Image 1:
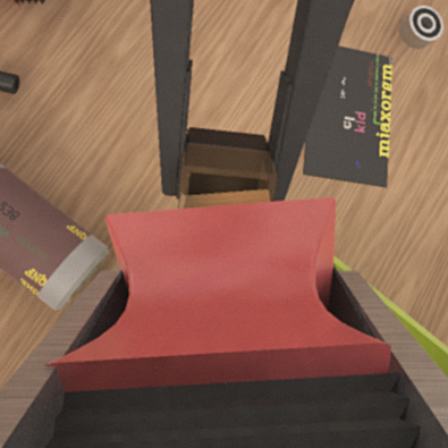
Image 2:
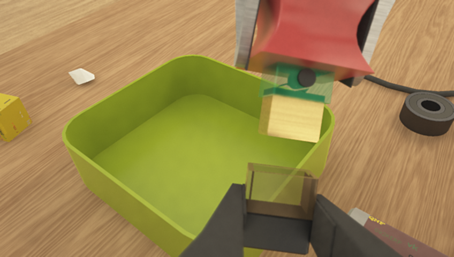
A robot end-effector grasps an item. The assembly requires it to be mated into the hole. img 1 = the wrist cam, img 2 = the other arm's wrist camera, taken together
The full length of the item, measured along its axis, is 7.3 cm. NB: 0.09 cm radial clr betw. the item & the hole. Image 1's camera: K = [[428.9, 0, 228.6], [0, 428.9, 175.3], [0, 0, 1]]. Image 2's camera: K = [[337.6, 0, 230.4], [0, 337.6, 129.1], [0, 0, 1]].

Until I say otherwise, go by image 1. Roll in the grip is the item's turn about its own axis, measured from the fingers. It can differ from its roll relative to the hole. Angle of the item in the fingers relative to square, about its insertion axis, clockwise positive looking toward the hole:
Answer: -5°
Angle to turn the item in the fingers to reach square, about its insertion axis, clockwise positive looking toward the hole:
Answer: +5°
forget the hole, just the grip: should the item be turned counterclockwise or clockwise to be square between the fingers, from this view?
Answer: clockwise
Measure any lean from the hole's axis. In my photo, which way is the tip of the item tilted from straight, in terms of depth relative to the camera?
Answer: Toward the camera
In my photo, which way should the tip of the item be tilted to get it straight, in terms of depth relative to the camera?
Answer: Away from the camera
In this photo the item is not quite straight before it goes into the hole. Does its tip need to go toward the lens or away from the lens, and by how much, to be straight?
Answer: Away from the lens, 3°
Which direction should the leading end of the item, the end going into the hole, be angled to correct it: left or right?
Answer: left
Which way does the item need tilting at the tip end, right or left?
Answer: Left
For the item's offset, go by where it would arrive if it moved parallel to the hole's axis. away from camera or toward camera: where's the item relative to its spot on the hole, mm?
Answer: toward camera, 4.4 mm
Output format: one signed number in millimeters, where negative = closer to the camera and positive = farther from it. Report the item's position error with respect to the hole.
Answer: -4.4
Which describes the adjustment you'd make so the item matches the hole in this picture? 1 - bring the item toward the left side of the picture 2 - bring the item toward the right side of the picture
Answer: 1
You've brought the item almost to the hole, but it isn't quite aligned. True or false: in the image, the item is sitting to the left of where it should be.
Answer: False
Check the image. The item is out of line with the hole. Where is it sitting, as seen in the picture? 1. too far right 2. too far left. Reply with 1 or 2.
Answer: 1
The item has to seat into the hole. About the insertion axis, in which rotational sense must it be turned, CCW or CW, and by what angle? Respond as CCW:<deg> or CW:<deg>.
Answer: CW:13
